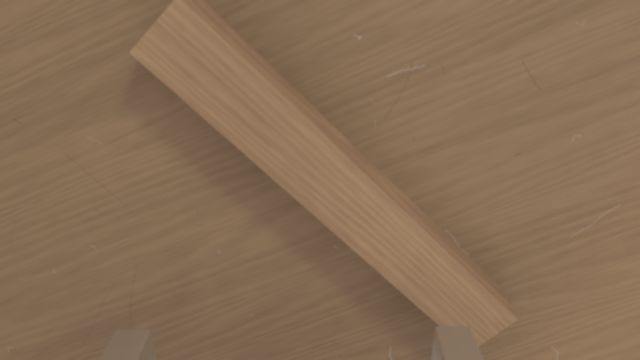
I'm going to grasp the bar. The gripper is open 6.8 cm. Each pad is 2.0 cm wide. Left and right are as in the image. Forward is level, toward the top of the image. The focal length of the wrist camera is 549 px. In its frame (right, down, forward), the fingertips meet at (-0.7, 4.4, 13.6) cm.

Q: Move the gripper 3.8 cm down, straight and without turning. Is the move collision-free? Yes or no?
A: Yes
